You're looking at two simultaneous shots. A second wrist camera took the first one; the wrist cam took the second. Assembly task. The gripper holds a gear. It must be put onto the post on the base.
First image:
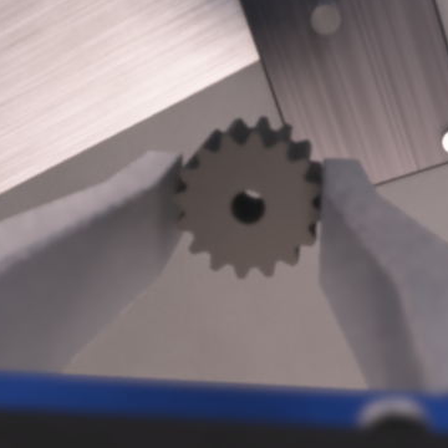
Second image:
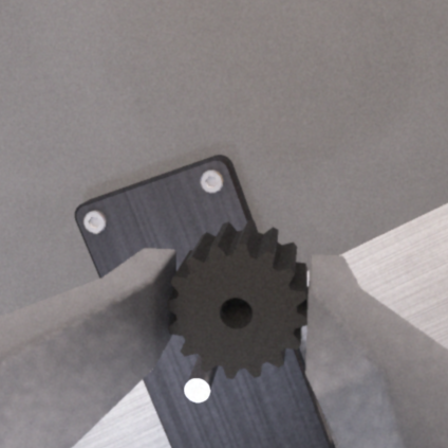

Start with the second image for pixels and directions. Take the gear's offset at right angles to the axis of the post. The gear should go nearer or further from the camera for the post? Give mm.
Further, 31.1 mm.

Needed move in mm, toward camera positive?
-31.1 mm

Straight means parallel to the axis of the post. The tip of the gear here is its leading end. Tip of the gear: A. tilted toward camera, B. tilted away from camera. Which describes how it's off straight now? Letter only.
A

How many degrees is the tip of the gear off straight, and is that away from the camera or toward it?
2°, toward the camera
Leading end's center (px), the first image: (257, 182)
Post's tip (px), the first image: (325, 19)
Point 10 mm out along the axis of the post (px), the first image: (325, 23)
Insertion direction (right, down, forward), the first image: [0.06, -0.25, 0.97]
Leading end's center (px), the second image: (245, 282)
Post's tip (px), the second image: (197, 390)
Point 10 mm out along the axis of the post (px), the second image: (189, 411)
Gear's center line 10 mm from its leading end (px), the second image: (240, 300)
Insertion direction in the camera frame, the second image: [0.06, -0.25, 0.97]
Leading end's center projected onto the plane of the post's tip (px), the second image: (250, 266)
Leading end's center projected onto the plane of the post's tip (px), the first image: (262, 165)

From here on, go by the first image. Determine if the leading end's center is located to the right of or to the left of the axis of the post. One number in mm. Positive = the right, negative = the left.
-12.2
